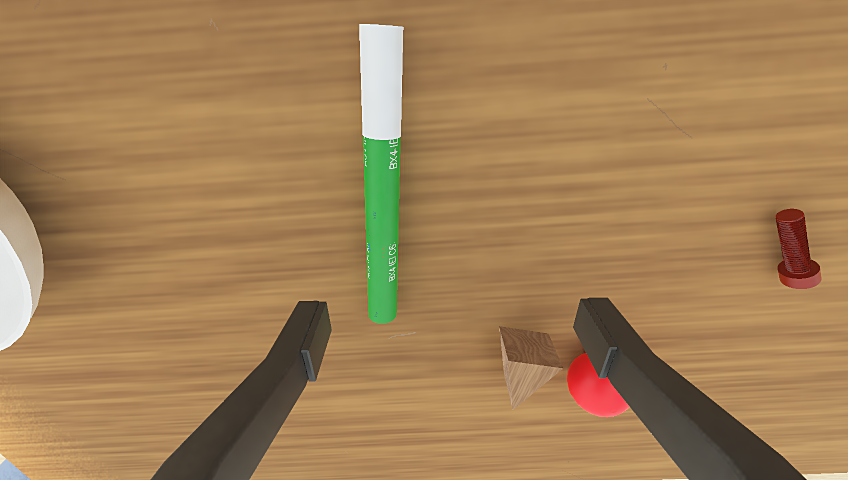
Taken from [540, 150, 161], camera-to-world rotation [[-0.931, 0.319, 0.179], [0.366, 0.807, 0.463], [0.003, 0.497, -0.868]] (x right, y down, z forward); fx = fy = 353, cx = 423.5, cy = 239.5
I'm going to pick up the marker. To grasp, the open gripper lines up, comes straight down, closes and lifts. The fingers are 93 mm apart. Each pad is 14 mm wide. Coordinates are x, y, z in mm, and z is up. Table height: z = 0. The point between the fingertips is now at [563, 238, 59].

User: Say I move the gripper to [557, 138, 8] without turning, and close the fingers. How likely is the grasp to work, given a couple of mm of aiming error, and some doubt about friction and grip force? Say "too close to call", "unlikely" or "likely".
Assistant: too close to call

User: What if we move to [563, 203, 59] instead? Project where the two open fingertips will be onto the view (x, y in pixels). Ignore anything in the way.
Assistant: [279, 242] and [558, 239]

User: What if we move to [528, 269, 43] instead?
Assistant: [441, 318] and [653, 316]

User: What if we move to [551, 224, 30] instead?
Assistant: [353, 238] and [572, 235]

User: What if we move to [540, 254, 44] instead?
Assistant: [403, 302] and [622, 300]
